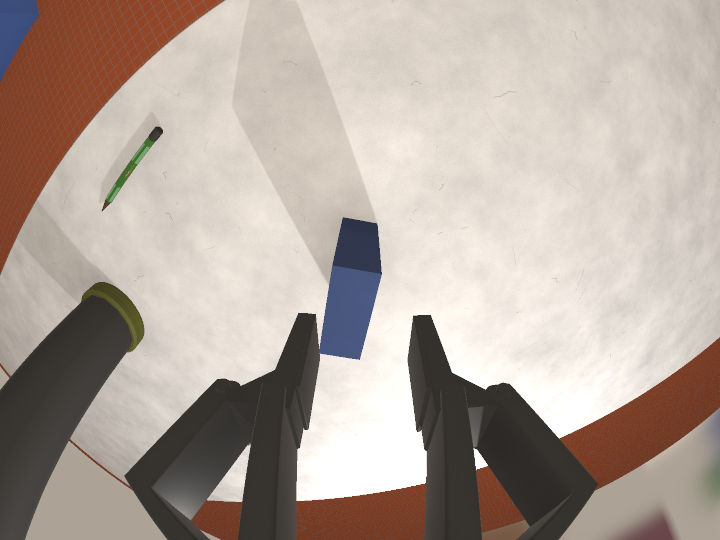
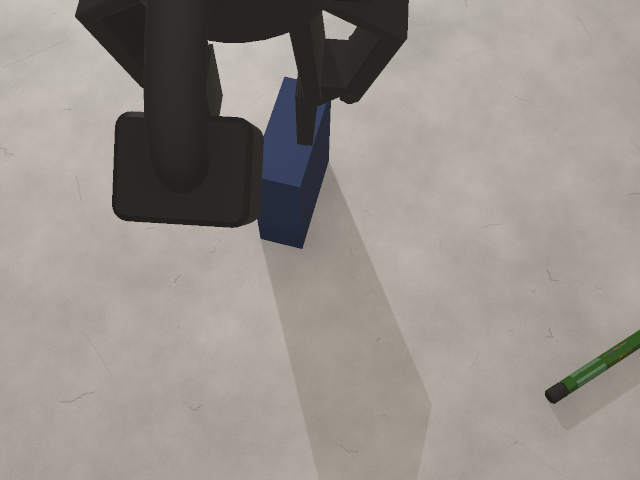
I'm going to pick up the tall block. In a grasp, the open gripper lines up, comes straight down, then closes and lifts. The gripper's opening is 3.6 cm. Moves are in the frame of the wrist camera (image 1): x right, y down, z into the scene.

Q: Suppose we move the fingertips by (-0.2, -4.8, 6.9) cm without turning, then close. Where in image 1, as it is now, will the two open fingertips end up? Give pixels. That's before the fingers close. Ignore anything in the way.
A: (330, 233) and (389, 234)

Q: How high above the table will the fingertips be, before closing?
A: 5.1 cm

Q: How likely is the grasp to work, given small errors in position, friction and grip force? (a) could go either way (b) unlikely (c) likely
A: a
